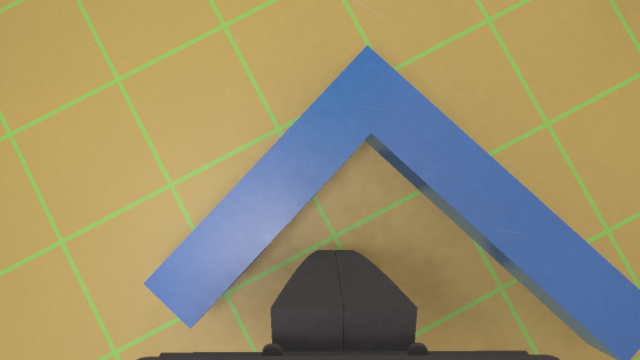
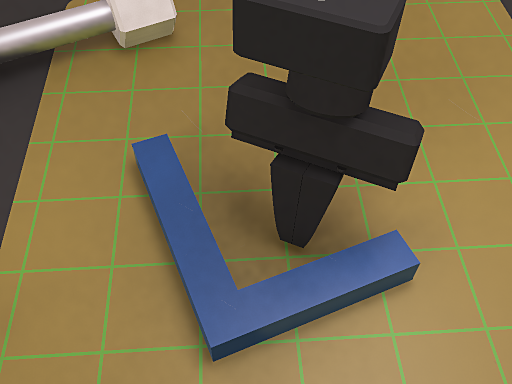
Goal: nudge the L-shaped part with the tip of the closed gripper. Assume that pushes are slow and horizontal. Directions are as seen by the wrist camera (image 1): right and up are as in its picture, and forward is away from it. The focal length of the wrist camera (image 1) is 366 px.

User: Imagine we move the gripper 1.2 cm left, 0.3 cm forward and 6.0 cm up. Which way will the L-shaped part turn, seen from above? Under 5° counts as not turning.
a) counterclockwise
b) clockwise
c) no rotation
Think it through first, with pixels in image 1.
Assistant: The push goes from (334, 264) to (304, 117).
In image 1, it goes mostly up.
The center of mass is at (394, 203).
The push's line passes left of the center of mass.
Pushing up, left of the center of mass, turns it clockwise.
Answer: b
